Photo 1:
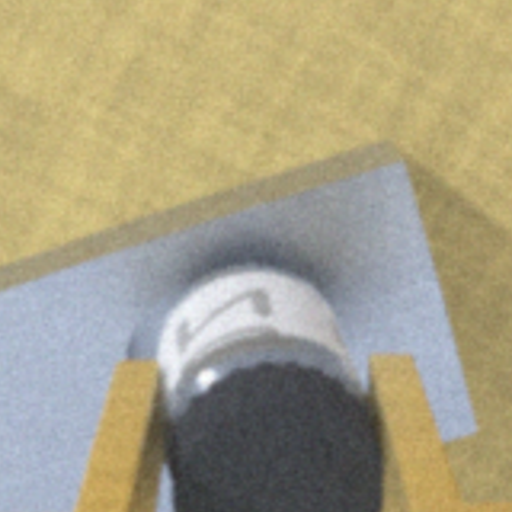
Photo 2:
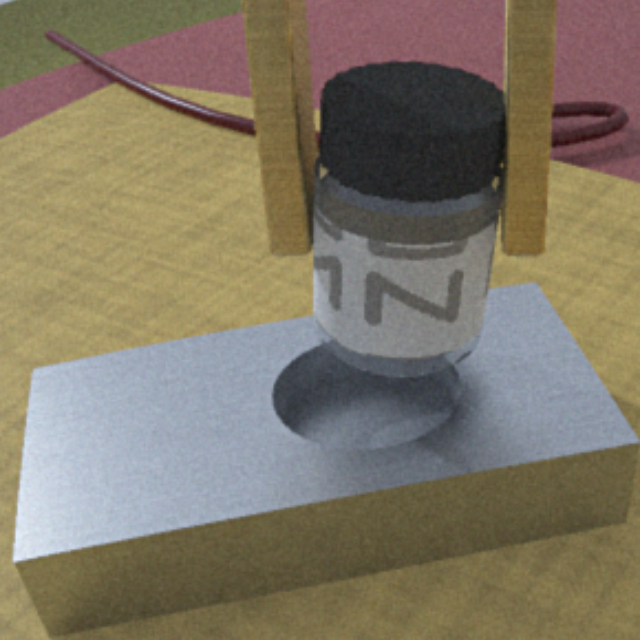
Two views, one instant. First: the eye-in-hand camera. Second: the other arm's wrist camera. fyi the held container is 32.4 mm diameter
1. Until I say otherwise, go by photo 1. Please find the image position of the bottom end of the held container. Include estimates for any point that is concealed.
[248, 344]
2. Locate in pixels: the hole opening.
[219, 370]
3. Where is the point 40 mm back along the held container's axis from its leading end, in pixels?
[274, 462]
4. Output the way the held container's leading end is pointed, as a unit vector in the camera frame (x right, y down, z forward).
[-0.13, -0.50, 0.86]
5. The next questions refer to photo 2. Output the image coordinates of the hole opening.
[366, 387]
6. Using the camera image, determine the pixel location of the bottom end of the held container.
[397, 329]
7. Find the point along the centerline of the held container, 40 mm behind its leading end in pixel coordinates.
[411, 143]
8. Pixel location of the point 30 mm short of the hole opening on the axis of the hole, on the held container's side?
[356, 249]
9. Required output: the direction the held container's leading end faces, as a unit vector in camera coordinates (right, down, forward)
[-0.09, 0.65, 0.75]
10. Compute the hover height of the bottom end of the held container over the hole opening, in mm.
7.7 mm
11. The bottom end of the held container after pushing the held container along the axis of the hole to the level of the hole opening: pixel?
[399, 361]
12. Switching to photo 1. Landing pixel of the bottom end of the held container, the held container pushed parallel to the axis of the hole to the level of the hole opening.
[248, 328]
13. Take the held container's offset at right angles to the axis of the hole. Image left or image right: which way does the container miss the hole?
Image right
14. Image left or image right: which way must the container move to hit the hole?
Image left
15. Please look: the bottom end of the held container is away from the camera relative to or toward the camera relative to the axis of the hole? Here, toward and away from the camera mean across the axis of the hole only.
toward
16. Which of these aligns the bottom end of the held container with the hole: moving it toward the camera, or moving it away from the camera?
away
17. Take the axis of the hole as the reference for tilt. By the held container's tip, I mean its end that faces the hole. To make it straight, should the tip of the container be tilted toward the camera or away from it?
The tip should be tilted 3.1° away from the camera.
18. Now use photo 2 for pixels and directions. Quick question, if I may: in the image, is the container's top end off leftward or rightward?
It is off 5.2° rightward.
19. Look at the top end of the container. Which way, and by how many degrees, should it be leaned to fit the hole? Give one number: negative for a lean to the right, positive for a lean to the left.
+5.2°
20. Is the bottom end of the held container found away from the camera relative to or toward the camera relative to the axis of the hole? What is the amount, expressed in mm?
away, 7.8 mm
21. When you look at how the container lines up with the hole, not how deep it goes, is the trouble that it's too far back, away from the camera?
Yes
